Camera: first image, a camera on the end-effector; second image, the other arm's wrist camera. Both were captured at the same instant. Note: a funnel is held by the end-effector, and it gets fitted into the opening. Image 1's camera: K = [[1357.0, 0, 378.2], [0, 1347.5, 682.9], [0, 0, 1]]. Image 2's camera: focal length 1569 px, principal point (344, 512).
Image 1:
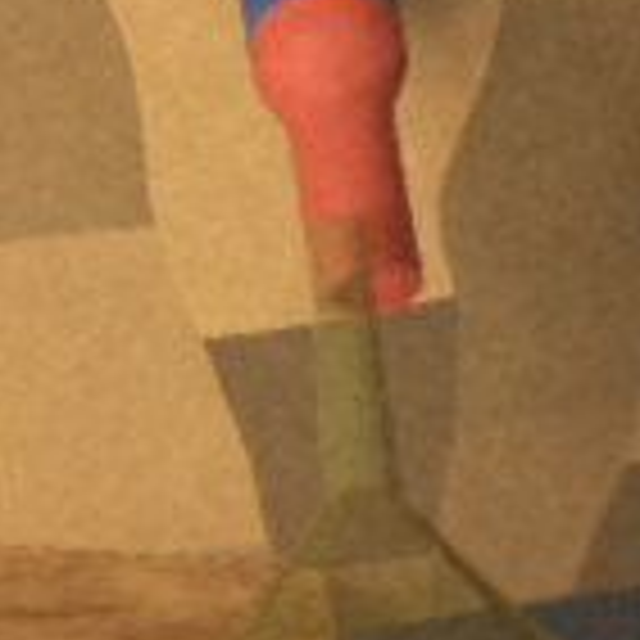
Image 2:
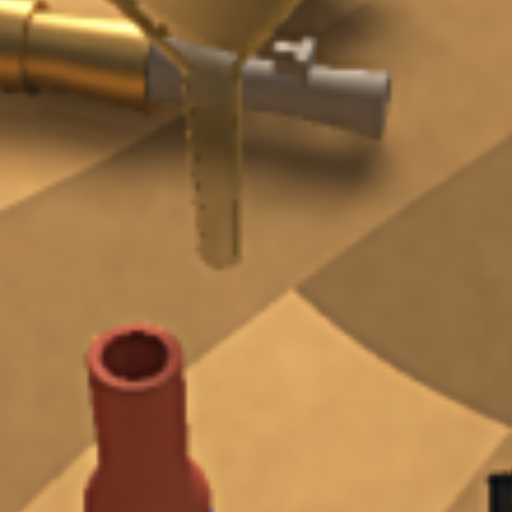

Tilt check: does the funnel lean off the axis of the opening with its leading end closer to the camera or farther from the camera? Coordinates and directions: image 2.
closer

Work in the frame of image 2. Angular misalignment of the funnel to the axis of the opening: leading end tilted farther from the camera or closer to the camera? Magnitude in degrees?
closer, 4°

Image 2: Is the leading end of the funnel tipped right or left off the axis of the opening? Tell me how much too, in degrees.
right, 1°

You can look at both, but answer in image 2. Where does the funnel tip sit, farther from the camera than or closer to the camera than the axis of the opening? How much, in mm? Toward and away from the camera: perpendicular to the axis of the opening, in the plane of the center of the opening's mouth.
farther, 14.7 mm

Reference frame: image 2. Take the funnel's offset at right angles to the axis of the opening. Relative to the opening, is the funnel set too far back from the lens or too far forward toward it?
Too far back from the lens, 14.7 mm.
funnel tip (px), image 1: (337, 229)
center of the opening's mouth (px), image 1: (370, 292)
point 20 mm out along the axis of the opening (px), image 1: (400, 464)
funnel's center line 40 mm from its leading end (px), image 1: (375, 632)
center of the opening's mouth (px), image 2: (135, 355)
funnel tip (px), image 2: (221, 255)
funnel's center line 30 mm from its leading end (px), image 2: (209, 46)
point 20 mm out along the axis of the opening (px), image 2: (124, 232)
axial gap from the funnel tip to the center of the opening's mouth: 2.7 mm
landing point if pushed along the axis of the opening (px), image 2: (221, 270)
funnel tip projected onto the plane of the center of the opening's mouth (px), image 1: (333, 204)
